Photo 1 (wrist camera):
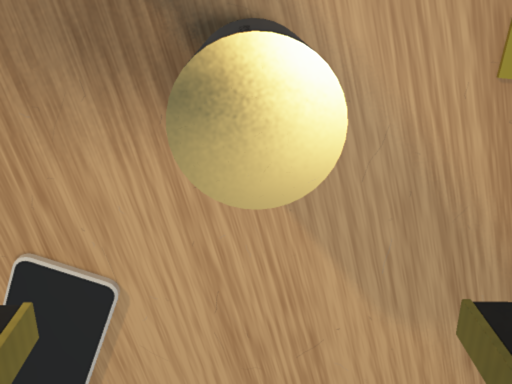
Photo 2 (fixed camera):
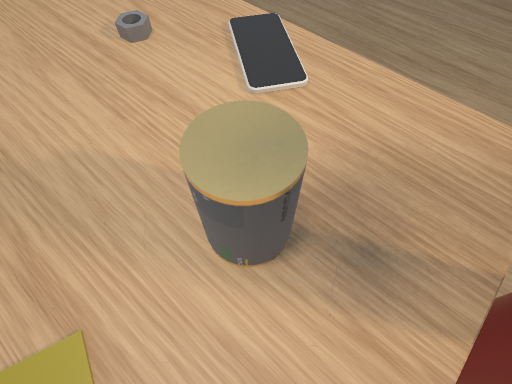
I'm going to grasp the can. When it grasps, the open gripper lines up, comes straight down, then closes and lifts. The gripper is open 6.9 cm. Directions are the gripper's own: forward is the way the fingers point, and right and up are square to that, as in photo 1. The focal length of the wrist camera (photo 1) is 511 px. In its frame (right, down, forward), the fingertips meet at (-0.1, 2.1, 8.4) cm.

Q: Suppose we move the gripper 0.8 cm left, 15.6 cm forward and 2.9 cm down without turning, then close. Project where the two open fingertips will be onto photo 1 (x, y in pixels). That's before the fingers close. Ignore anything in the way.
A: (157, 172) and (305, 172)

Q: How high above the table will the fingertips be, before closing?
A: 8.7 cm

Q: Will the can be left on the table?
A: Yes
